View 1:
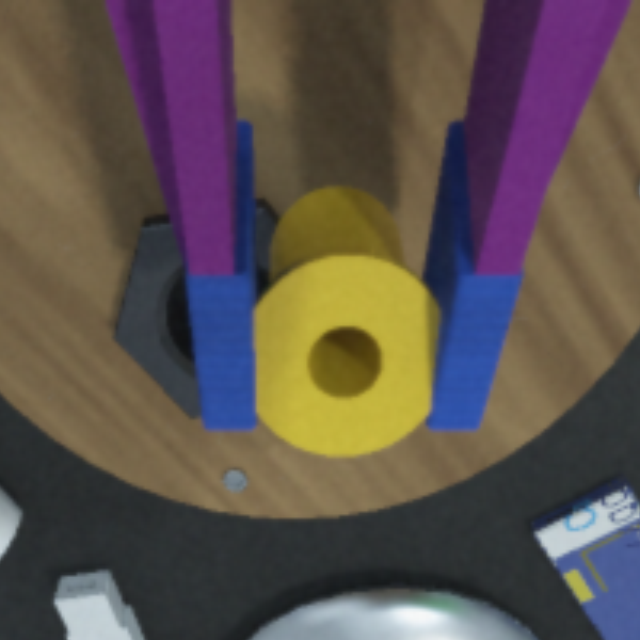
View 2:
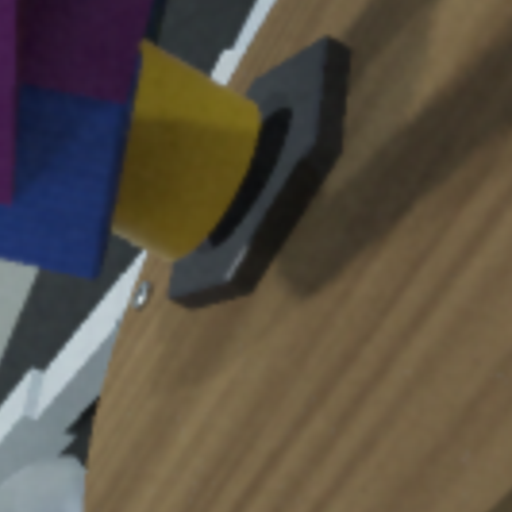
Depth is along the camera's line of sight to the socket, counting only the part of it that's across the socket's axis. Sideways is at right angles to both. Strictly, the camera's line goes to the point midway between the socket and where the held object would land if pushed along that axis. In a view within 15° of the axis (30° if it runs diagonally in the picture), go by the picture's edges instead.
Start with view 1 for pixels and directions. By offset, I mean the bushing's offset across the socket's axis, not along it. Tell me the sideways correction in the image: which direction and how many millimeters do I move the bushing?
Left, 15.4 mm
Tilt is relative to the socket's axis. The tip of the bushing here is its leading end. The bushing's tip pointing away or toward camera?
away
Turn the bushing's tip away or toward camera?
toward
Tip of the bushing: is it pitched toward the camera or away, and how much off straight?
Away, 2.8°
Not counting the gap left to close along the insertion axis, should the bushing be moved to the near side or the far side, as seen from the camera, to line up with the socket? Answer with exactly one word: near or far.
far
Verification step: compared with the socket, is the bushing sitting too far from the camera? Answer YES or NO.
NO
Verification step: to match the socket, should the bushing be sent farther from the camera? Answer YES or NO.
YES
